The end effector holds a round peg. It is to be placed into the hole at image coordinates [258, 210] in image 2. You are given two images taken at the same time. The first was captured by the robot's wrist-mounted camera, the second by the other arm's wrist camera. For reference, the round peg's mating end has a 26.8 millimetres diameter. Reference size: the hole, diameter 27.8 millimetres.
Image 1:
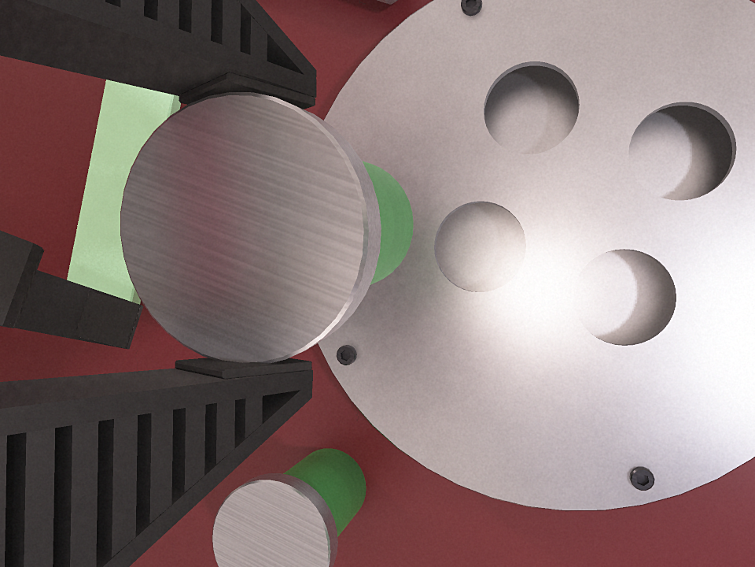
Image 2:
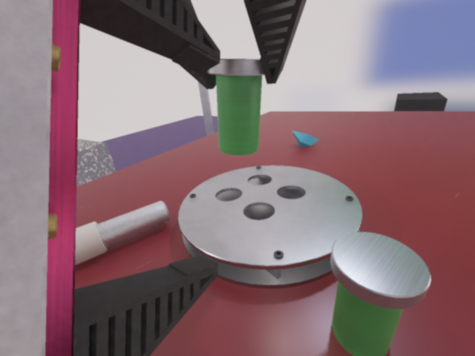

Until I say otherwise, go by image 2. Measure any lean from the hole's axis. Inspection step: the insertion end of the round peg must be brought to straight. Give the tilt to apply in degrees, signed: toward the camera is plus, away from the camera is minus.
3°

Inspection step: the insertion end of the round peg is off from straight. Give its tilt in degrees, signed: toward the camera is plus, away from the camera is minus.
-3°

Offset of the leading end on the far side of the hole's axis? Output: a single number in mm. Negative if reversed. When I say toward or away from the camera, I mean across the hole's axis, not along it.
-18

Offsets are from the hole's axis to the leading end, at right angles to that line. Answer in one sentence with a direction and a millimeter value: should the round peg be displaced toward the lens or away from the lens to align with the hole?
It should be displaced 18 mm away from the lens.

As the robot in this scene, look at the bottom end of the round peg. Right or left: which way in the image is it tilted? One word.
left

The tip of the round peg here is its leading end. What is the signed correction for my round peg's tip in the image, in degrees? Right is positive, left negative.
6°

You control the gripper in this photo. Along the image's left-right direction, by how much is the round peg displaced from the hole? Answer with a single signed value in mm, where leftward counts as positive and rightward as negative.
+12 mm

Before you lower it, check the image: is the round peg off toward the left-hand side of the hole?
Yes
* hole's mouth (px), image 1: (479, 246)
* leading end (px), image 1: (351, 224)
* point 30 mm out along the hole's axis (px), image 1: (468, 239)
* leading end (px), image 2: (238, 147)
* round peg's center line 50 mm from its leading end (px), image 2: (239, 63)
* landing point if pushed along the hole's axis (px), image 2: (246, 224)
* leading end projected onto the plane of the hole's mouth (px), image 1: (411, 244)

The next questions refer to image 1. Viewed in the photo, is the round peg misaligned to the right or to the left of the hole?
Left

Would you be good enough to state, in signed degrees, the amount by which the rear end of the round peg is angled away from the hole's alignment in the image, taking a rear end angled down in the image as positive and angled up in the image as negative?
+7°
